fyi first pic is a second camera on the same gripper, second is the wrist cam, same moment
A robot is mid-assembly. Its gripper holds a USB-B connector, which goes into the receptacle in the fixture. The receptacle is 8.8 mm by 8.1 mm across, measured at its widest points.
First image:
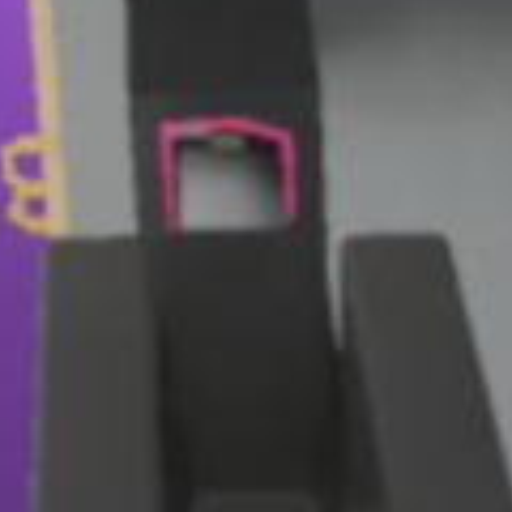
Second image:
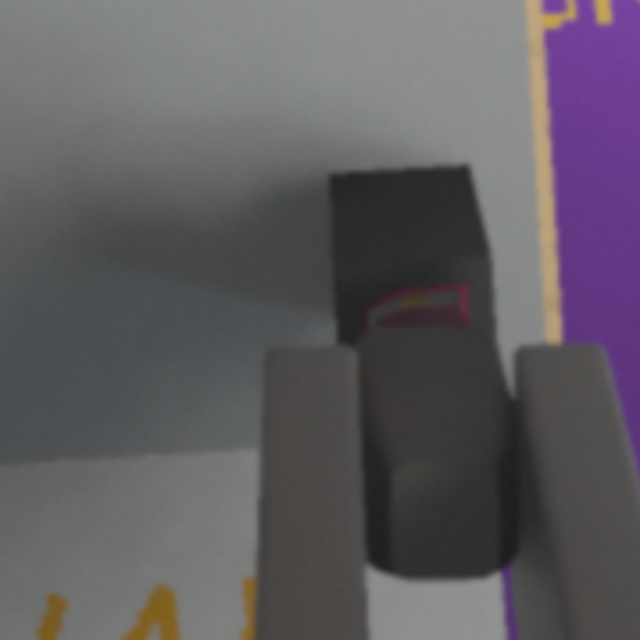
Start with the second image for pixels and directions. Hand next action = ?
Turn the USB-B connector 3 degrees counterclockwise, as seen from its tail end. Then guide it straight in.
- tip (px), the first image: (229, 191)
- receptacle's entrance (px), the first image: (229, 179)
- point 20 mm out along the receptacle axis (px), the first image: (245, 364)
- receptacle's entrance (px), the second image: (417, 343)
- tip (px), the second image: (418, 350)
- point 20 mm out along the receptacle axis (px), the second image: (429, 443)
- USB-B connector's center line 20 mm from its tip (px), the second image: (432, 444)
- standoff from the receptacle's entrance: 2 mm
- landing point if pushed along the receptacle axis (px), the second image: (417, 343)
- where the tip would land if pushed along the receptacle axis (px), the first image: (228, 179)
